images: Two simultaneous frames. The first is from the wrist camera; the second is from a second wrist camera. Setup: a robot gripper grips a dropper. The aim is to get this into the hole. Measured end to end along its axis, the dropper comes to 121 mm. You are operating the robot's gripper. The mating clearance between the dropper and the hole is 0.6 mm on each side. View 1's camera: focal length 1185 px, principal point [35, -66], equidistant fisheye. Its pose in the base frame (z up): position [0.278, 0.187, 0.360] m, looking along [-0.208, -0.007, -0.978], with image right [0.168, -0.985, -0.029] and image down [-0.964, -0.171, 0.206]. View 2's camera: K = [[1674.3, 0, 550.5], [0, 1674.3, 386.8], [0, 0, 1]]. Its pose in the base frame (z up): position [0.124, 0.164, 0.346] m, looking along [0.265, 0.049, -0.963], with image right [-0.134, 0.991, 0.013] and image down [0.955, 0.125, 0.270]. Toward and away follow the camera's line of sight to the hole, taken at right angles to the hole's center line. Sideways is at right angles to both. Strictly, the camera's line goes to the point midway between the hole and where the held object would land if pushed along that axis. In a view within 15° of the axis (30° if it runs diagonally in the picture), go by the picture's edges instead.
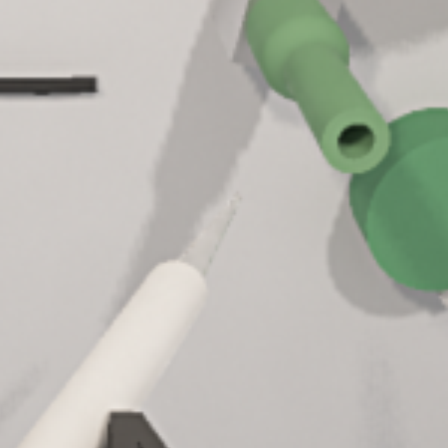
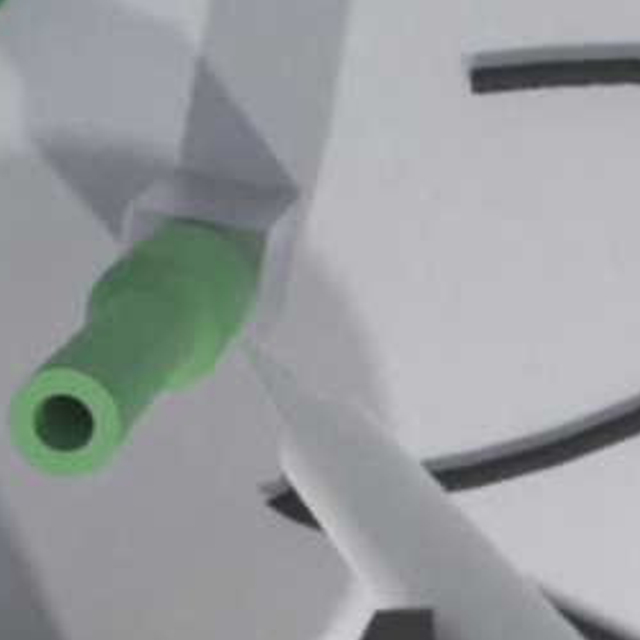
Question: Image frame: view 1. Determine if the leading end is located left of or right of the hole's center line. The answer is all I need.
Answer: Left

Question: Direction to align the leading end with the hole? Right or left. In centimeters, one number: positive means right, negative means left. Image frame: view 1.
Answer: +2.74

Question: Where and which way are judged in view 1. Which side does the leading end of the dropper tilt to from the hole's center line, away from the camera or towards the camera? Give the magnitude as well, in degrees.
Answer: Away, 11.7°

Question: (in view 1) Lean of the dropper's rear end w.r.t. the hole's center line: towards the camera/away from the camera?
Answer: Towards

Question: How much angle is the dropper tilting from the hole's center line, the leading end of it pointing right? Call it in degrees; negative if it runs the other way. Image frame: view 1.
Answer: +17.4

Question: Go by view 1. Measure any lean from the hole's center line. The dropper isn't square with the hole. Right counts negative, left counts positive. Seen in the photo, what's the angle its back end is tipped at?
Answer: 17.4°

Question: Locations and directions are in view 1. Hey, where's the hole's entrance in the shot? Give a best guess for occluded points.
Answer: [356, 141]

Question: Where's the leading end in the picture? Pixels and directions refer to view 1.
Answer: [238, 195]

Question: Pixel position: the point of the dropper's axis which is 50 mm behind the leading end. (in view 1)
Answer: [172, 296]

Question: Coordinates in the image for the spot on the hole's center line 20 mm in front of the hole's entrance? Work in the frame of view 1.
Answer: [378, 178]

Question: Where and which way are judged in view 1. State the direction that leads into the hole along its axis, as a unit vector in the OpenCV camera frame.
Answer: [0.03, -0.21, 0.98]

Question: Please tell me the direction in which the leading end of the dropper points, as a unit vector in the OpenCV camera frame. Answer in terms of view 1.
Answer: [0.38, -0.15, 0.91]

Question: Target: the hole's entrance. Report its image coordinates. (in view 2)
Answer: [63, 423]

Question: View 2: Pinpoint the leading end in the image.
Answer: [240, 335]

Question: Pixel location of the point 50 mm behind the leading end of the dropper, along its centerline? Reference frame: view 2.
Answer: [338, 455]

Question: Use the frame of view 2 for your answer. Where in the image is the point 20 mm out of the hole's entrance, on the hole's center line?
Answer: [19, 470]

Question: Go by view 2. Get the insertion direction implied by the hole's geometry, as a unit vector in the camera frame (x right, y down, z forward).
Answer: [-0.01, -0.27, 0.96]

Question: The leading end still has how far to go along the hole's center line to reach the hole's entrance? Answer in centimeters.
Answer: 0.15 cm

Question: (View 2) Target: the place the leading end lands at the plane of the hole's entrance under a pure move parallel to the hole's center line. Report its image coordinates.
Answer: [242, 332]

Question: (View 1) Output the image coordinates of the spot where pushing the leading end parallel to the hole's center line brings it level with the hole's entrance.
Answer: [237, 192]

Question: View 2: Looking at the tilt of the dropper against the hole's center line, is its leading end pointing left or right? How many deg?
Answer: Left, 20.8°

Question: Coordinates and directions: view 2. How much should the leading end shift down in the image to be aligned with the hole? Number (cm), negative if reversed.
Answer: +1.24

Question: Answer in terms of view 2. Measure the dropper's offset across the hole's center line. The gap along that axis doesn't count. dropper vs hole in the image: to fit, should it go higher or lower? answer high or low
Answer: low
